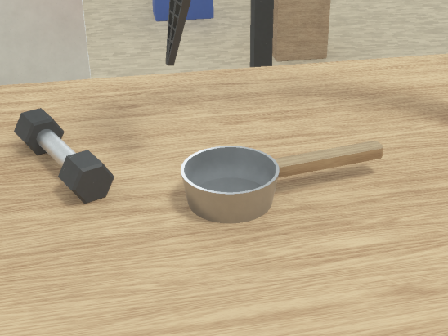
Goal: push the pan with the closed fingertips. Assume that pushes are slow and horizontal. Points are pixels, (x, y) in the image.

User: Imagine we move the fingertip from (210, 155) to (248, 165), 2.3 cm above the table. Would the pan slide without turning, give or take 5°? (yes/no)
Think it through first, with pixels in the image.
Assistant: In the image, it goes mostly right.
The center of mass is at (241, 185).
The push's line passes above the center of mass.
Pushing right, above the center of mass, turns it clockwise.
Answer: no
